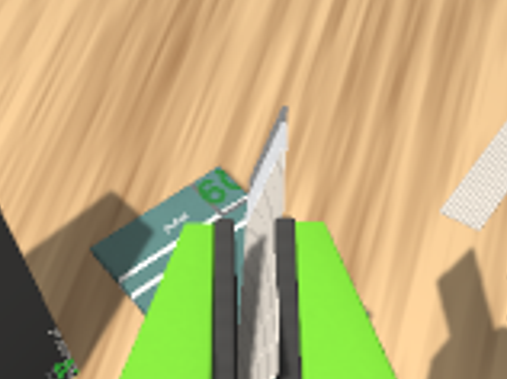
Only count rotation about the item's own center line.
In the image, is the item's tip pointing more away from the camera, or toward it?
Away
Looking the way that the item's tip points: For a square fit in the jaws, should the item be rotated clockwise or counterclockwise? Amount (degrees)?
22 deg counterclockwise
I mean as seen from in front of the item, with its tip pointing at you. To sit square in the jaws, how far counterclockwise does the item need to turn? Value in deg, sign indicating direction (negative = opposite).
-22
